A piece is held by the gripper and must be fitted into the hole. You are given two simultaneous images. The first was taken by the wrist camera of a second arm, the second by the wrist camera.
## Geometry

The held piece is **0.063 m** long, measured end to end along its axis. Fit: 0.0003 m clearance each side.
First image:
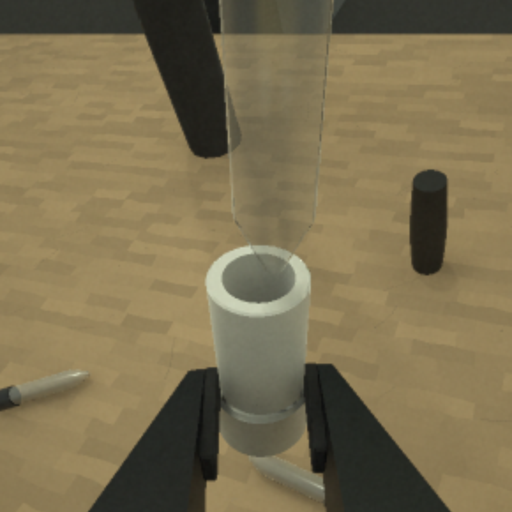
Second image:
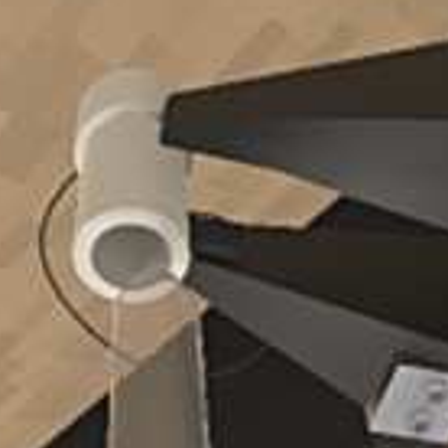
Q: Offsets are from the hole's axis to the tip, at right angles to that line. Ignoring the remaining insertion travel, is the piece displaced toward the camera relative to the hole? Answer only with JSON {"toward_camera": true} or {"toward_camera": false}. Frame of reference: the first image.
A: {"toward_camera": true}

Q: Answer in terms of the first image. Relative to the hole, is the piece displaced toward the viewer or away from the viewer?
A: Toward the viewer

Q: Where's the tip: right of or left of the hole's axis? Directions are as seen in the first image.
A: right

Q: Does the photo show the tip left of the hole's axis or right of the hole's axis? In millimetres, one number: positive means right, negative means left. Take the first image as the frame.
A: 2.4
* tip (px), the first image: [273, 268]
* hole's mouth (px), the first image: [258, 276]
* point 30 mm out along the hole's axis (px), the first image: [253, 102]
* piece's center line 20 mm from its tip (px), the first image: [275, 154]
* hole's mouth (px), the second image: [131, 258]
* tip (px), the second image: [155, 267]
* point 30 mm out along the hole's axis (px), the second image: [127, 395]
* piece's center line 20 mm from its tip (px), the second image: [157, 357]
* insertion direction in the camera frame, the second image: [-0.09, -0.68, 0.73]
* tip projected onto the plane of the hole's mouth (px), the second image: [154, 249]
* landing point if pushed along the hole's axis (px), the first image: [273, 289]

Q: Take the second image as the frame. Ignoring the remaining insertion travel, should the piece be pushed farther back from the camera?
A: Yes.

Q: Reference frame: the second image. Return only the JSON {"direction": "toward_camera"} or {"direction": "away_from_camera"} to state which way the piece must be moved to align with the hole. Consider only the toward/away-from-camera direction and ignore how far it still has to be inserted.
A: {"direction": "away_from_camera"}
